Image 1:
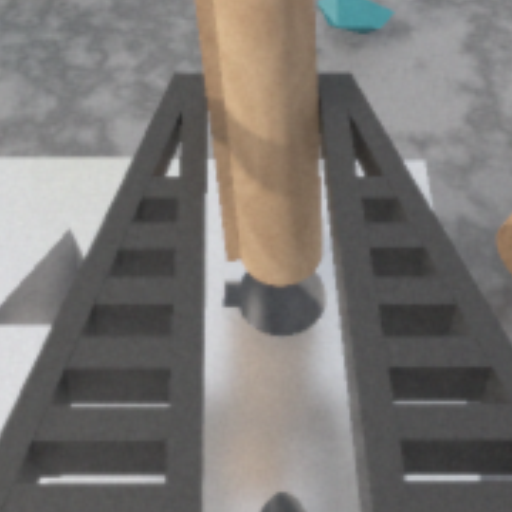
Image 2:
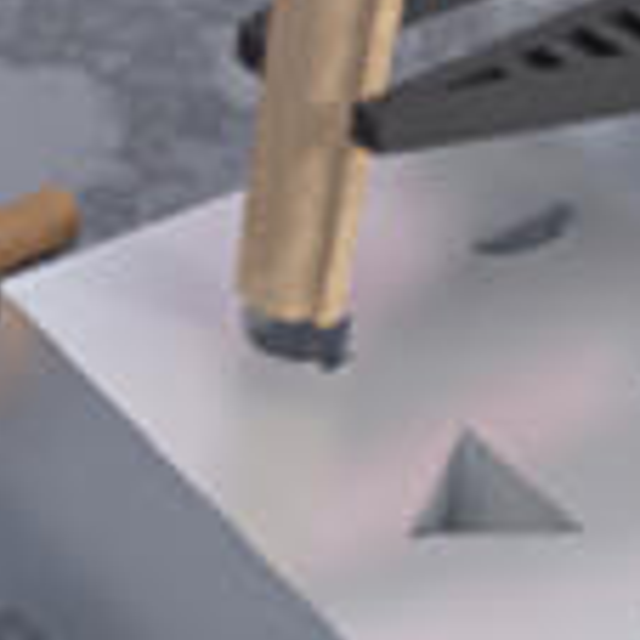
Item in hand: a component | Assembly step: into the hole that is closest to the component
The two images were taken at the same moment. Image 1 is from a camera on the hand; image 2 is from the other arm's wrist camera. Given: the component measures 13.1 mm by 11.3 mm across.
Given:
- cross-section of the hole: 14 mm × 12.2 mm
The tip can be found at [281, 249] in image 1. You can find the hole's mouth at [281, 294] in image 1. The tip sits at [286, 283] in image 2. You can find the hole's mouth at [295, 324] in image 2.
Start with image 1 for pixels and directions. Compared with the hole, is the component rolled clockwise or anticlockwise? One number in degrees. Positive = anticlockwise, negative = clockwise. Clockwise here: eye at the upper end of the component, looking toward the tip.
3
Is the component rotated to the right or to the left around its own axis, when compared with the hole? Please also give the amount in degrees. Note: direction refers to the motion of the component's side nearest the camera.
right, 3°
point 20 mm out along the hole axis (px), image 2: [315, 178]
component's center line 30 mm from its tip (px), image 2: [322, 57]
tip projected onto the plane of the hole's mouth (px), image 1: [281, 280]
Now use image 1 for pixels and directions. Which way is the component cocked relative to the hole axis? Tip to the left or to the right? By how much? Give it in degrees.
right, 3°
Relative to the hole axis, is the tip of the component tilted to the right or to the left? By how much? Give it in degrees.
right, 3°
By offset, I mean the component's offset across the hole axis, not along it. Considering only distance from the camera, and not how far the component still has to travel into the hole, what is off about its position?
It is too far from the camera
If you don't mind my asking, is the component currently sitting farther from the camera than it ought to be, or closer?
farther
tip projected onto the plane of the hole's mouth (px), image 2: [279, 331]
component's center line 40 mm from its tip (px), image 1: [265, 19]
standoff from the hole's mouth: 7 mm
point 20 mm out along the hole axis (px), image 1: [281, 197]
